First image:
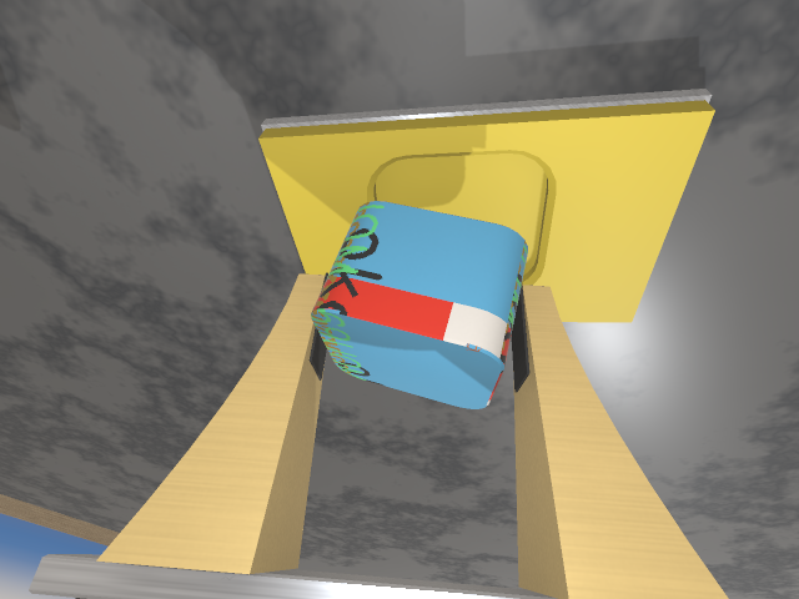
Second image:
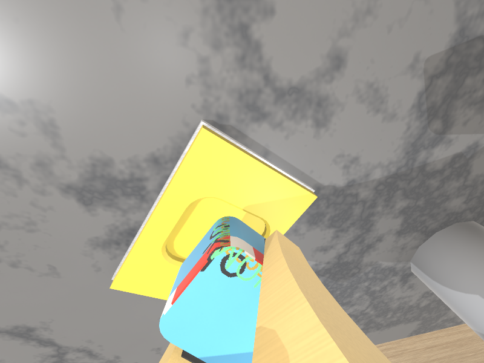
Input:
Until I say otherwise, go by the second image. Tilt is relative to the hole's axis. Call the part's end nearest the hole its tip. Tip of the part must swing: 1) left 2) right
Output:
1
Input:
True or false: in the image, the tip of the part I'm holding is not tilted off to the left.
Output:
True
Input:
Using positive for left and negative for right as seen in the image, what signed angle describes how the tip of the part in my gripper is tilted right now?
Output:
-3.9°
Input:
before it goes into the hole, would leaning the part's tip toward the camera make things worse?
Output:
no
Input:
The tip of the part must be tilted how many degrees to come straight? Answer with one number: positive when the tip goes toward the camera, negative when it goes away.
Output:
+18.9°
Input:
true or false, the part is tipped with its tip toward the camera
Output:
false
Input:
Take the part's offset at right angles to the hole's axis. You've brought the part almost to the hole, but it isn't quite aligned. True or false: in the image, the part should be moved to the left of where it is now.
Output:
True
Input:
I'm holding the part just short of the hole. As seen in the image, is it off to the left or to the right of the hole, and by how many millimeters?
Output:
To the right, 7.5 mm
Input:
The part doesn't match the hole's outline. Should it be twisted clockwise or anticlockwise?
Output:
anticlockwise
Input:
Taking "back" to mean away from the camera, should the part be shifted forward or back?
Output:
back
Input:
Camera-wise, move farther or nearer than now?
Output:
Farther
